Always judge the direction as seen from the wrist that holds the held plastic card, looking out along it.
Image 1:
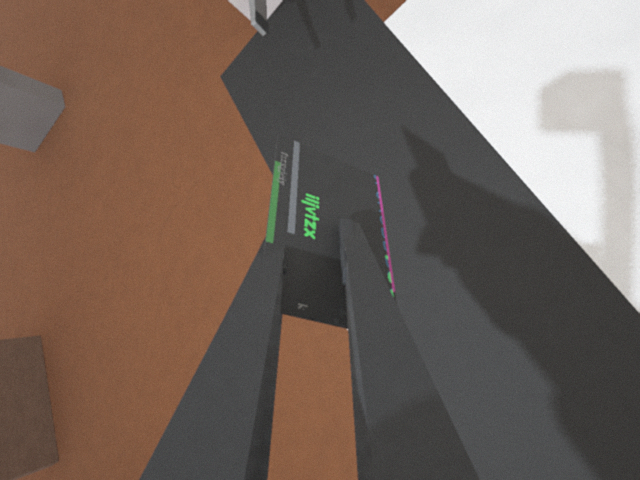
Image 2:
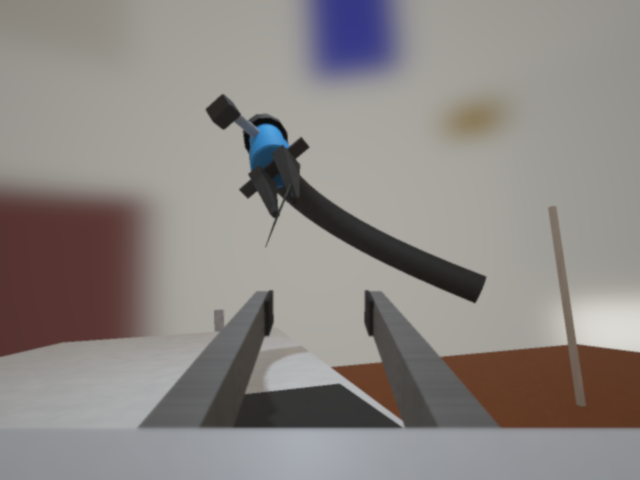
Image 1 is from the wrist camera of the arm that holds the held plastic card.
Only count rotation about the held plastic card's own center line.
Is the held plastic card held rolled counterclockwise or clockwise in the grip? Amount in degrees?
clockwise, 28°
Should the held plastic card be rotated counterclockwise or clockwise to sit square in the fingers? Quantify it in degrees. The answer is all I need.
counterclockwise, 28°
